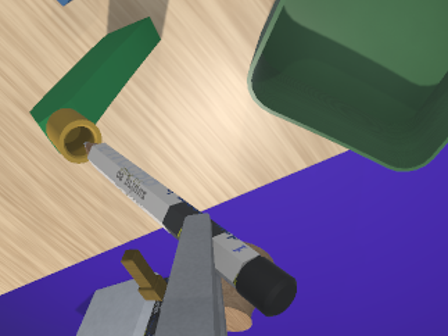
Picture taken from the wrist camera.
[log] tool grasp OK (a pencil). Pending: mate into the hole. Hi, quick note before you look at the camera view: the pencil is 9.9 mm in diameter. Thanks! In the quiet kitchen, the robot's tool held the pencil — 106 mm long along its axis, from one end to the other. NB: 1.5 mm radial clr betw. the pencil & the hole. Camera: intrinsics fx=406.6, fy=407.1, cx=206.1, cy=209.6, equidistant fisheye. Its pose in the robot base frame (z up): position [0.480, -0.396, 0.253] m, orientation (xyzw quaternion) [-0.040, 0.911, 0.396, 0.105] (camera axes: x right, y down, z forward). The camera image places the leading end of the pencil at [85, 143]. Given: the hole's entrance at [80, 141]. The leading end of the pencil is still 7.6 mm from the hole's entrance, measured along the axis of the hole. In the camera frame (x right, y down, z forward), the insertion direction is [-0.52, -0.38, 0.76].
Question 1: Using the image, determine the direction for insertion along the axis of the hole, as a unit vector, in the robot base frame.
[0.69, 0.29, -0.66]
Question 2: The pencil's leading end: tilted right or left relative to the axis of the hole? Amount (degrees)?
6 degrees left
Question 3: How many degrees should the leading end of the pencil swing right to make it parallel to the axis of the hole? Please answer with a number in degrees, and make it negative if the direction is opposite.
6
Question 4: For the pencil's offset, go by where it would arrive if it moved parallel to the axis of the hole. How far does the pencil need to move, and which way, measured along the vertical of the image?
1 mm toward the bottom
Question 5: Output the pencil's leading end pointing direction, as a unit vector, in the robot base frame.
[0.76, 0.20, -0.62]
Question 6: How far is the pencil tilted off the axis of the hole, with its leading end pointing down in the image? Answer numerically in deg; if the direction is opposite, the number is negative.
-4
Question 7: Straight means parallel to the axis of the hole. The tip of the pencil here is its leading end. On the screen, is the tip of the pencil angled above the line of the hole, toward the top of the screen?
Yes
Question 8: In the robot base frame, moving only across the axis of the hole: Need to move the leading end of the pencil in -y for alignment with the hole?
no
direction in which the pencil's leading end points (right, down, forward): [-0.60, -0.42, 0.68]
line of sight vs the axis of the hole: 20 degrees
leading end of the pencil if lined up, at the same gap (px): [85, 146]
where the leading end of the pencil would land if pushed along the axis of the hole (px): [80, 139]
